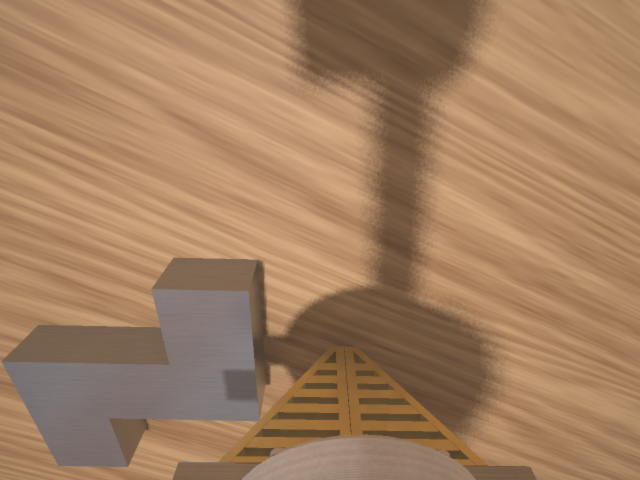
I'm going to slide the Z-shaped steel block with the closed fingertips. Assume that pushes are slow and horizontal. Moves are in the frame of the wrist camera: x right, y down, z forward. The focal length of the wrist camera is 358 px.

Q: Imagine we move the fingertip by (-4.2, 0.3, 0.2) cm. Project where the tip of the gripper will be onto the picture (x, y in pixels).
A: (226, 359)

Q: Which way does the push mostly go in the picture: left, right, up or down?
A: left

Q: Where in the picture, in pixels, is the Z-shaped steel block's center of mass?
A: (148, 372)

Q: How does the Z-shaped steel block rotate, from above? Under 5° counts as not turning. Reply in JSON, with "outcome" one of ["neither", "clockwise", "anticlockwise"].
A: {"outcome": "neither"}

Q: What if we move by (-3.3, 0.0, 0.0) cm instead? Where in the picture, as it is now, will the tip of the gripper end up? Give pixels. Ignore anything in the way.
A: (251, 352)

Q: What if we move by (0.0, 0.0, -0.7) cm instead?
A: (345, 359)
